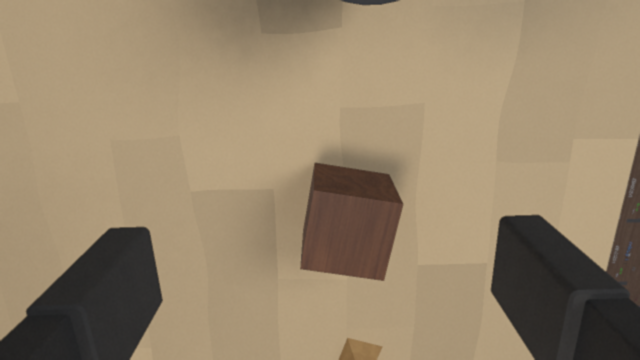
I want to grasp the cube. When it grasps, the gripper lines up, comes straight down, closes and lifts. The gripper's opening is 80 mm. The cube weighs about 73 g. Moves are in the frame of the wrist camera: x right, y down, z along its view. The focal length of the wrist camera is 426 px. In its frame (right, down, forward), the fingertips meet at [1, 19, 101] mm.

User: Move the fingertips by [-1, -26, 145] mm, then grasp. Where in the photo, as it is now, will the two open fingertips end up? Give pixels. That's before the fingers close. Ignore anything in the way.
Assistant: [251, 170] and [389, 165]

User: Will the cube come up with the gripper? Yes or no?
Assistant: No

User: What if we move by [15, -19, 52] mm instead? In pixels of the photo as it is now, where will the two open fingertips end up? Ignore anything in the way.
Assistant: [254, 183] and [476, 176]

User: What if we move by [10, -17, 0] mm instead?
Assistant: [199, 196] and [535, 185]

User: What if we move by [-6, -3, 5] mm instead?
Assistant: [140, 248] and [462, 238]

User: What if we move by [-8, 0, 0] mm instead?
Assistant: [124, 265] and [460, 255]

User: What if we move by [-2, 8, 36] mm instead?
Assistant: [193, 268] and [442, 261]

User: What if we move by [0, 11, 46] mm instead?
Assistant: [208, 269] and [439, 262]
